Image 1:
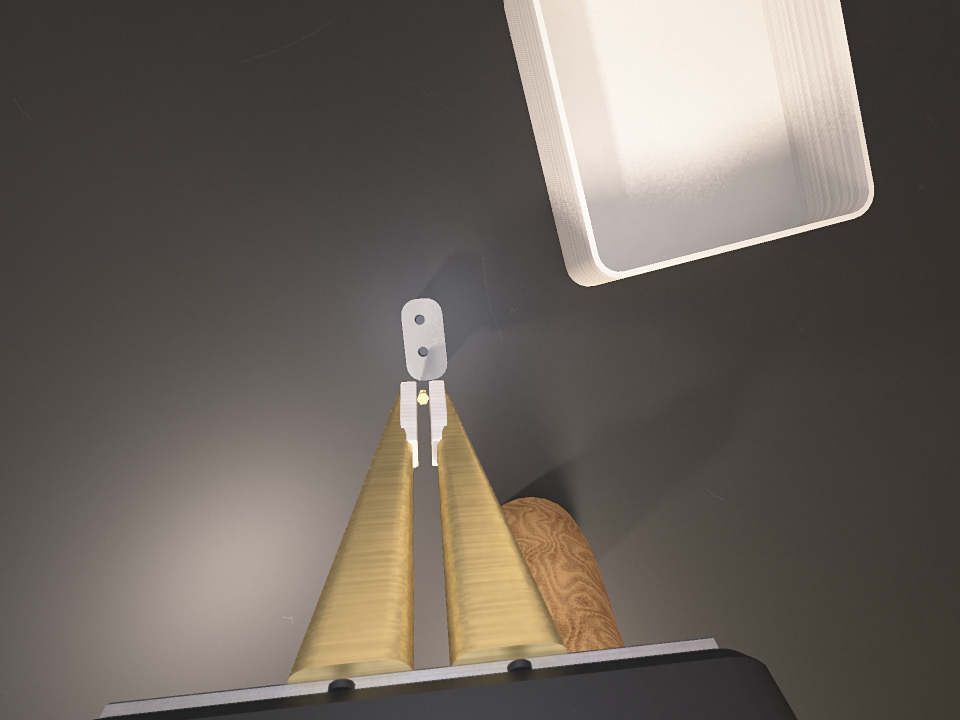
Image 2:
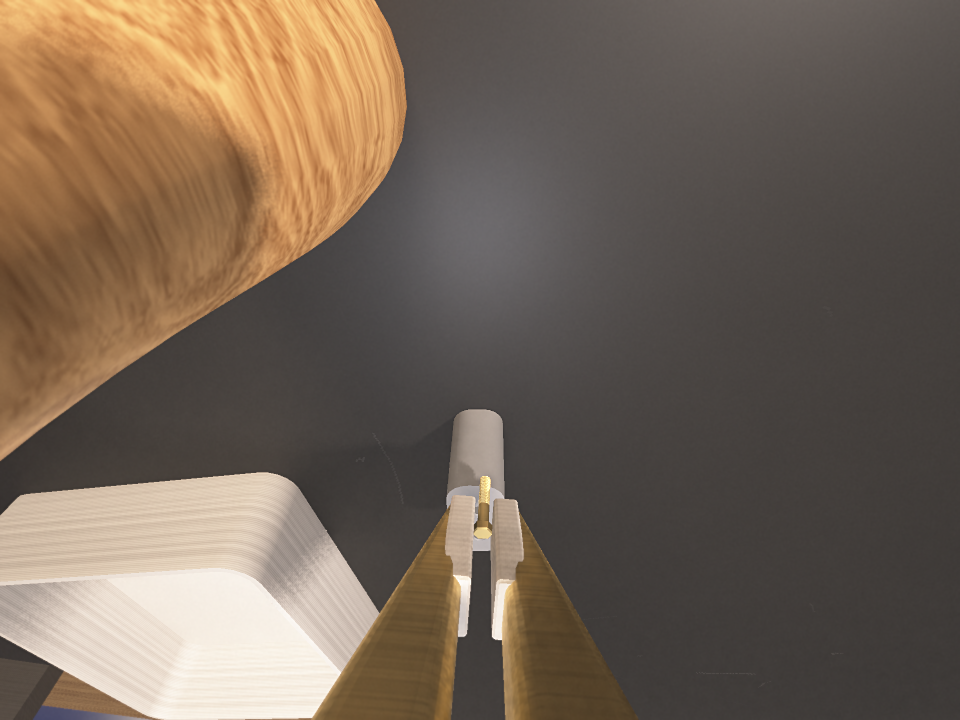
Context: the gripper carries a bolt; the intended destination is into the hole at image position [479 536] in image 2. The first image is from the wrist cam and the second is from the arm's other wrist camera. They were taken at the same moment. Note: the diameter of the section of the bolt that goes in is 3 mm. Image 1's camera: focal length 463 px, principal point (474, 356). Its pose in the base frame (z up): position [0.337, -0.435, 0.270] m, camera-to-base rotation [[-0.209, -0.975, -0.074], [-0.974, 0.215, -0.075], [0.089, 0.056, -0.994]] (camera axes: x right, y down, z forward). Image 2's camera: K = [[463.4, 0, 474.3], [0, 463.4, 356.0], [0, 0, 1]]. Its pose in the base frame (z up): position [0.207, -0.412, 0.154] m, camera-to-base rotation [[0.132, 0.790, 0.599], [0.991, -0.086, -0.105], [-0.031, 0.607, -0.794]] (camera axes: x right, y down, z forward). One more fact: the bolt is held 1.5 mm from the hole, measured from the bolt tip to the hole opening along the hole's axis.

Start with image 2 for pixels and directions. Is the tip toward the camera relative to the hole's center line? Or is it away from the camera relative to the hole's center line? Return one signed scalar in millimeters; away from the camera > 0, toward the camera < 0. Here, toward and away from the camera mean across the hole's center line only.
-31.2

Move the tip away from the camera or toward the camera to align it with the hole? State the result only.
away
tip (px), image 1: (422, 392)
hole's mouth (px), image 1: (419, 319)
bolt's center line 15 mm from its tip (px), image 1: (422, 398)
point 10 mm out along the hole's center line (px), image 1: (419, 318)
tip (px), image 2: (485, 479)
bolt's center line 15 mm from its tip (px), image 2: (482, 527)
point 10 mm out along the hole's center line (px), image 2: (479, 566)
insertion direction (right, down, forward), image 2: [0.03, -0.61, 0.79]
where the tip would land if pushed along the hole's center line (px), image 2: (485, 474)
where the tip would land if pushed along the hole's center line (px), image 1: (422, 392)

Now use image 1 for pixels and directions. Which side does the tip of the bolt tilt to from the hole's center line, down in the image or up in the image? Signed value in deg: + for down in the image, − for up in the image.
0.0
